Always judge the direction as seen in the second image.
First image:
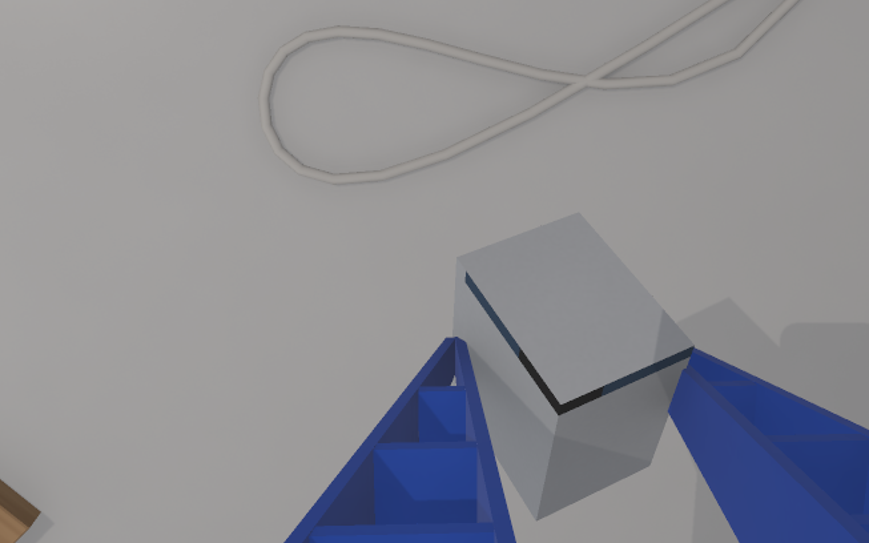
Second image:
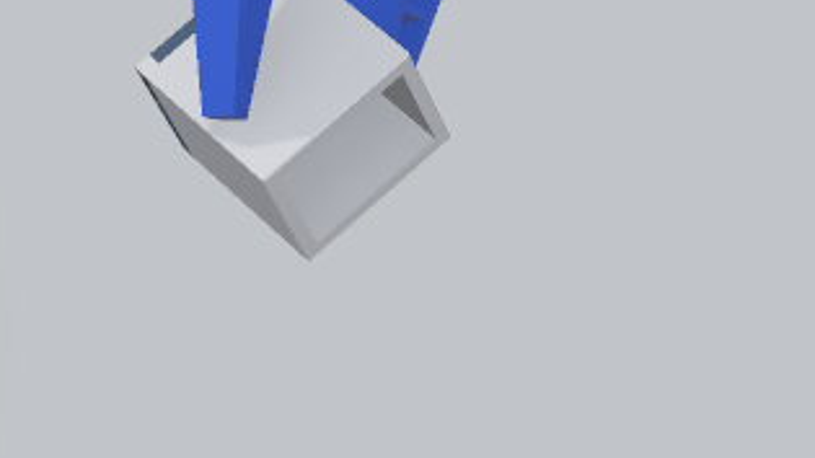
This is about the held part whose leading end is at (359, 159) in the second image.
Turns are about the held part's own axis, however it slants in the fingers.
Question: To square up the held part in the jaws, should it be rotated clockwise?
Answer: no

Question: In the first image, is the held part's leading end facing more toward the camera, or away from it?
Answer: away

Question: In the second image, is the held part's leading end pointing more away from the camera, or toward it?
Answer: toward
